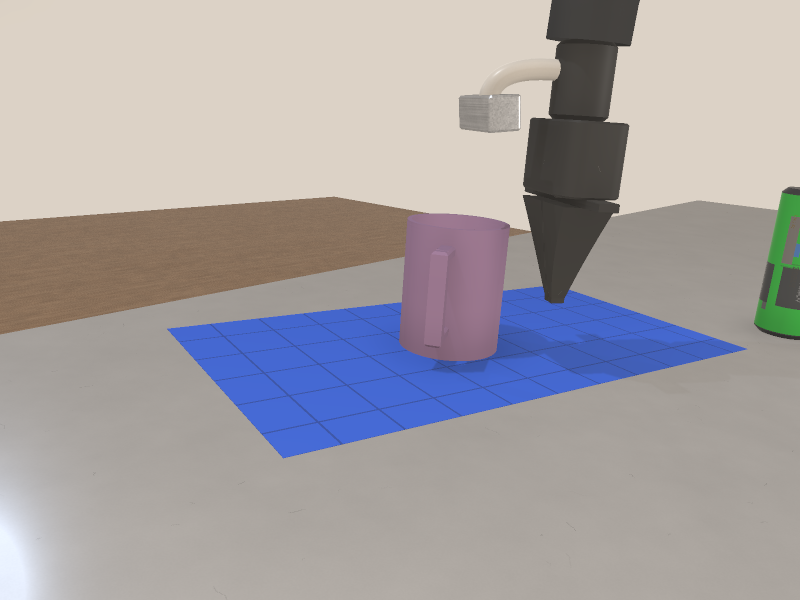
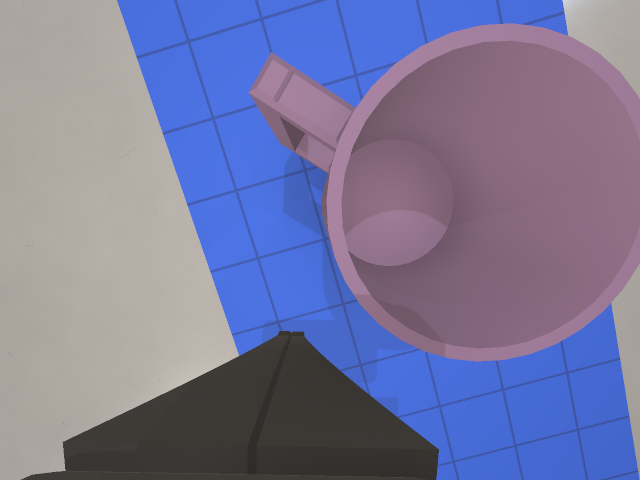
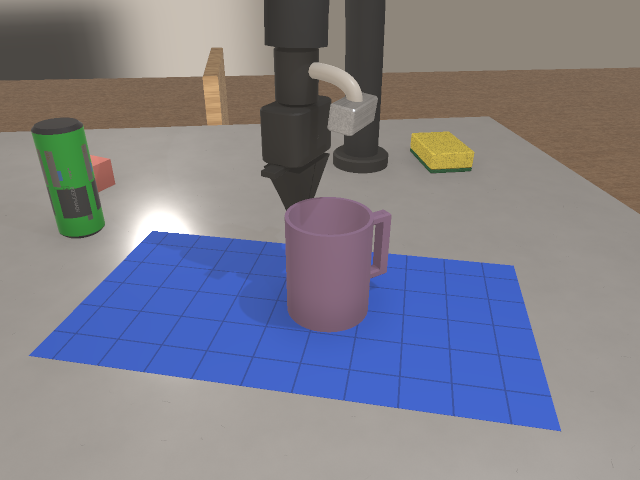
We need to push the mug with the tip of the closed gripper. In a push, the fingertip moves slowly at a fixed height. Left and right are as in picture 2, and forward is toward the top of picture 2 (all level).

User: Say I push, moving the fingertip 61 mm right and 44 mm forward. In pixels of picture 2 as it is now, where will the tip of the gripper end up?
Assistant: (436, 242)

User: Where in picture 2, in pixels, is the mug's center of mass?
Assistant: (401, 196)

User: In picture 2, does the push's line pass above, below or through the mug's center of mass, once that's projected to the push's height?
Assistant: Below it

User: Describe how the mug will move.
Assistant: It slides, and turns counterclockwise by about 50° (seen from above).
